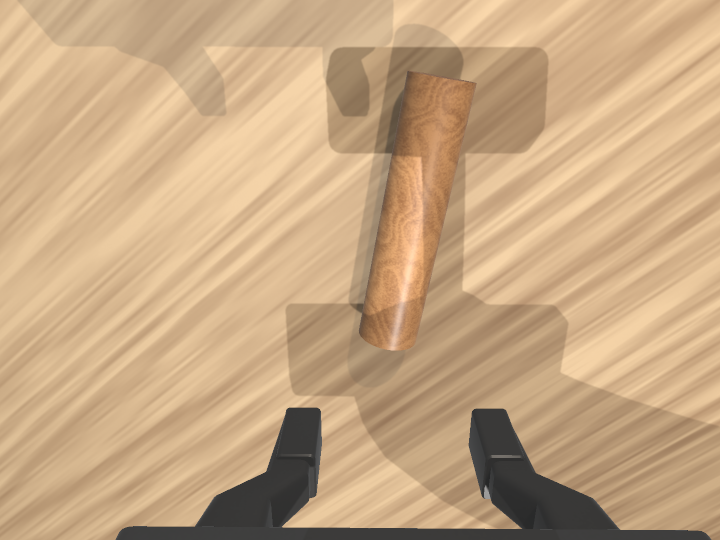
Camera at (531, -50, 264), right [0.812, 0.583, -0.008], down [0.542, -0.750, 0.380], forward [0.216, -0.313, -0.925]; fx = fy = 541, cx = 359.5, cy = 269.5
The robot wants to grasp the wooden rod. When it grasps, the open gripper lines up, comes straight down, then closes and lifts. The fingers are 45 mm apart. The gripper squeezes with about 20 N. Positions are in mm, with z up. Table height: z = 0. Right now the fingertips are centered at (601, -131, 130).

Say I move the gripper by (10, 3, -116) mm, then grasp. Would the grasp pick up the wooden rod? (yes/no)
yes

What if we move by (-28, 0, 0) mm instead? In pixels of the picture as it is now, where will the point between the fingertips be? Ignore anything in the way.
(320, 382)

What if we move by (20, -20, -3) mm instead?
(407, 490)

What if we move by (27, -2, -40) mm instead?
(443, 396)

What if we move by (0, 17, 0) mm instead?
(431, 388)
